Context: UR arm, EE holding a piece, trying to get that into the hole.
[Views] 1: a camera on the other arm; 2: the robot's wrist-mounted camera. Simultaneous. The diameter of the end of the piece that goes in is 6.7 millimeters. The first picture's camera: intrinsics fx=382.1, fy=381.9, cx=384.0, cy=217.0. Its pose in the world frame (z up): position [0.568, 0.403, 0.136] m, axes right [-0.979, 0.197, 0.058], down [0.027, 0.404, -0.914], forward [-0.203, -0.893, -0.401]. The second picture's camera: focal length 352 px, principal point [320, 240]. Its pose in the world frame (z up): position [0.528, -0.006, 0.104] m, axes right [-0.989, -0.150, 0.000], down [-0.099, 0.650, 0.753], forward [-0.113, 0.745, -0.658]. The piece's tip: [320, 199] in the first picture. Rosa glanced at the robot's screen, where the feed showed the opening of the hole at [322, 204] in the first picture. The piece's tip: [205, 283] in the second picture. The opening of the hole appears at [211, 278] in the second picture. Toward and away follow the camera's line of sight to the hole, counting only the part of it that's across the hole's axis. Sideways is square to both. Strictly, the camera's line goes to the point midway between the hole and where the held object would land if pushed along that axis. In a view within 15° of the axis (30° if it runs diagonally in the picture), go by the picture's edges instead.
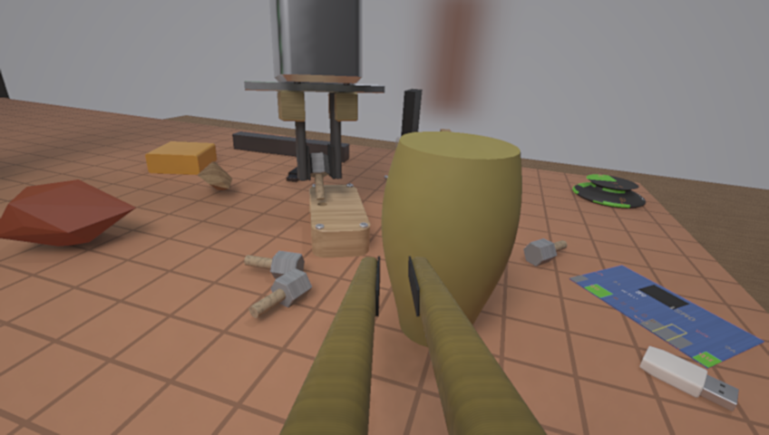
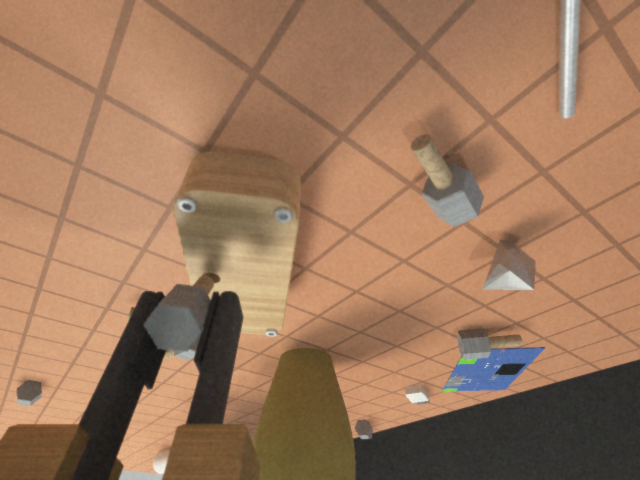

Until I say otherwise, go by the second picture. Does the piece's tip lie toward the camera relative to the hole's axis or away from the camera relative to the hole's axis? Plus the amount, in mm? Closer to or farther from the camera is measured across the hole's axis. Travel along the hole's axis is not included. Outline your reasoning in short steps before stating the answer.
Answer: The second picture: tip at [205, 283], hole at [211, 278]
The first picture: tip at [320, 199], hole at [322, 204]
Let g be the gap along the axis, d the offset away from the second picture's camera, and s the offset to the right in the second picture
s ≈ -1.5 mm
In the second picture it looks 2.4 mm out along the axis: 0.84 g + 0.55 d = 2.4
In the first picture it looks 4.2 mm out along the axis: 0.93 g - 0.37 d - 0.06 s = 4.2
Solving: g = 3.8 mm, d = -1.5 mm
Answer: toward, 1.5 mm
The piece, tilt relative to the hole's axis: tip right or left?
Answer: right
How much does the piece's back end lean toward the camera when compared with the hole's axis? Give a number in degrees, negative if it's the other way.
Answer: 32
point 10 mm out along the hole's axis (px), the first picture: [322, 192]
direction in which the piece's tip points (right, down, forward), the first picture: [0.11, 0.98, -0.15]
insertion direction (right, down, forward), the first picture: [-0.06, 0.91, 0.40]
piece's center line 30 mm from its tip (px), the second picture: [179, 319]
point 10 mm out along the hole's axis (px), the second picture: [205, 299]
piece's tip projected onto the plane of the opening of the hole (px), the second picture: [207, 275]
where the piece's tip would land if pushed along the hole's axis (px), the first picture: [320, 203]
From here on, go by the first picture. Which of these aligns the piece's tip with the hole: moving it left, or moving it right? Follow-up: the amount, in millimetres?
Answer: right, 1.3 mm
